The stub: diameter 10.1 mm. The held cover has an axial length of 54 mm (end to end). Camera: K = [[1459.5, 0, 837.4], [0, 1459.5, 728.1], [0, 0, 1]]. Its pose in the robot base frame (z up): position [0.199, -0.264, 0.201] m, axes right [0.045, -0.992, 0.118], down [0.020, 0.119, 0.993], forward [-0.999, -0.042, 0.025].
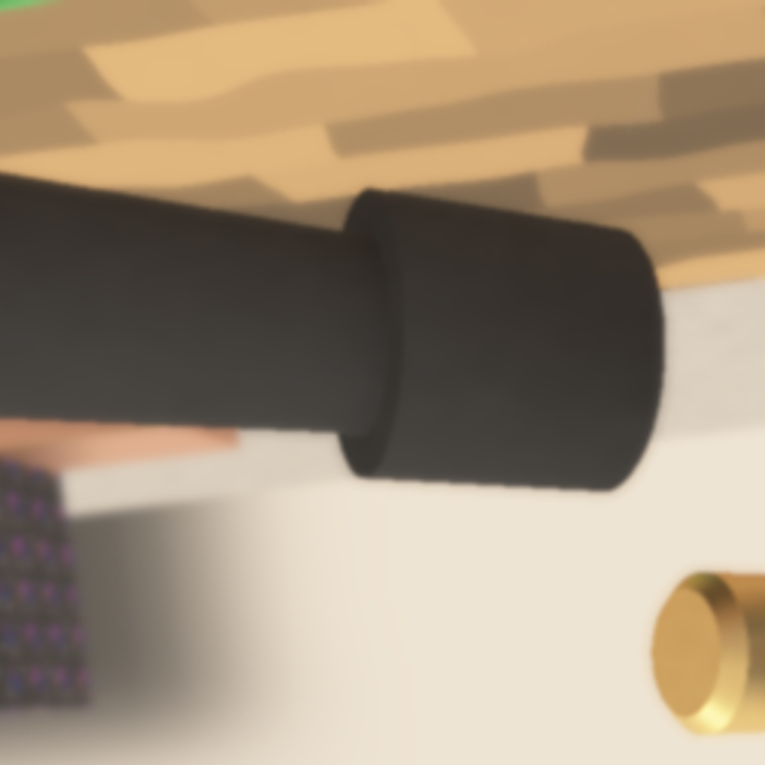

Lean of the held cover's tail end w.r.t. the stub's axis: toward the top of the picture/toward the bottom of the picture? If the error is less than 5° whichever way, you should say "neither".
neither
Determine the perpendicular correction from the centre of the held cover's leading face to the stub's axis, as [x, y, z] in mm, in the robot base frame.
[0.3, 1.4, 17.0]
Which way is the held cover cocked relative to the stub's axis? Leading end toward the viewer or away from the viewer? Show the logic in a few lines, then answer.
If it were straight, the held cover would be seen about 60° from end-on
It's seen about 66° from end-on
Its tail end leans 66 - 60 = 6° away from the viewer, so its leading end points toward the viewer
=> Toward
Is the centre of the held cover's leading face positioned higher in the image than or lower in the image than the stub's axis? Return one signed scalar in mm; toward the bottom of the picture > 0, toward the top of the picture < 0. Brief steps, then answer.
Leading end at (612, 363), stub at (684, 653)
Gap along the axis ≈ 4.3 mm
Pushed straight on, it lands at (673, 372)
Its miss has a component of 279.9 px toward the top of the picture
Scale that way ≈ 16.69 px/mm
Offset = 279.9 / 16.69 = 16.8 mm
=> -16.8
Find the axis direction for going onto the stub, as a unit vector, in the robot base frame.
[-0.59, -0.80, 0.08]
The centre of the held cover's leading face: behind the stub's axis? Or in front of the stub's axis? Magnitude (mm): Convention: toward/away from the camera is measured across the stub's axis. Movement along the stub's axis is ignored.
3.0 mm behind
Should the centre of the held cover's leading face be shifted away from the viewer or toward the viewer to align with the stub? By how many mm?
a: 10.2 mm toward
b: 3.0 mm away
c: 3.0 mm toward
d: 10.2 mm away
c
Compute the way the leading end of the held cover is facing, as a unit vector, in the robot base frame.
[-0.50, -0.86, 0.08]
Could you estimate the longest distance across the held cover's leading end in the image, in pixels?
265
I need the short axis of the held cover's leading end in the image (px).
105
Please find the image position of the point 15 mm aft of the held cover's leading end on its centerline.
(350, 335)
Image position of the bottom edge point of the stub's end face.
(680, 716)
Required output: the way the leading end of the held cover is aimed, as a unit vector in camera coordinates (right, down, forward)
[0.84, -0.04, 0.54]
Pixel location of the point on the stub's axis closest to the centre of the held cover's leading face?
(622, 653)
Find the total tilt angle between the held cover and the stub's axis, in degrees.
6
